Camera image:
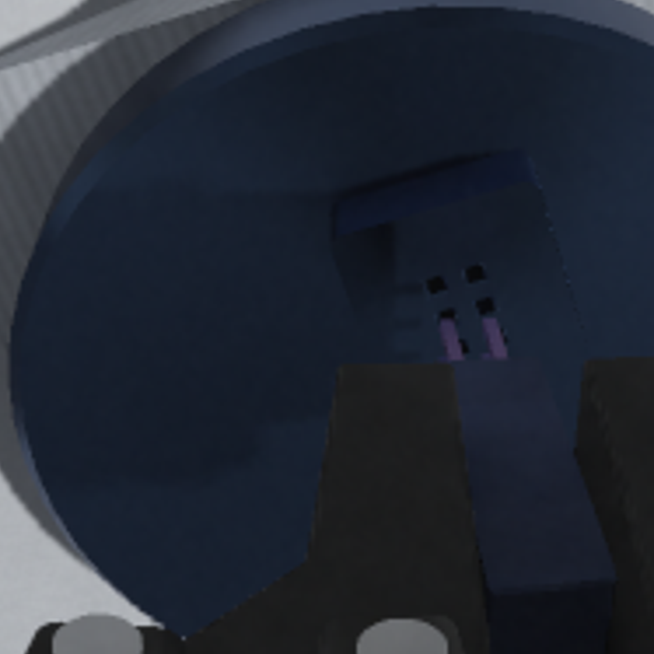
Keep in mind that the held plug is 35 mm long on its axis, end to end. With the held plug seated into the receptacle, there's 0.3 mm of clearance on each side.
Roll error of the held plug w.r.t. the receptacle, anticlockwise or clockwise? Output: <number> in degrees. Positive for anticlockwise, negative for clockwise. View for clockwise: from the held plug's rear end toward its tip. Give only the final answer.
-18

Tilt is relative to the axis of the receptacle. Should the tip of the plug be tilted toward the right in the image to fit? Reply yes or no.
yes

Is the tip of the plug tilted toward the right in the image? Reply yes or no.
no

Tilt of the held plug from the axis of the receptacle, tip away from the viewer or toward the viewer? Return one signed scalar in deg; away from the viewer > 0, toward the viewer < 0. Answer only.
1

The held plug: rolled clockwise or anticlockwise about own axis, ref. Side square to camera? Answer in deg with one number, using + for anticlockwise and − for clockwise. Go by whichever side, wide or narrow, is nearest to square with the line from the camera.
-15
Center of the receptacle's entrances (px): [466, 313]
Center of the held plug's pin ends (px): [465, 360]
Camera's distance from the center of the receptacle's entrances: 12.7 cm
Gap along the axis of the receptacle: 7.0 mm
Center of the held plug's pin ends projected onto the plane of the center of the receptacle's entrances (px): [458, 315]
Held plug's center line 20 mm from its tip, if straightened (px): [489, 515]
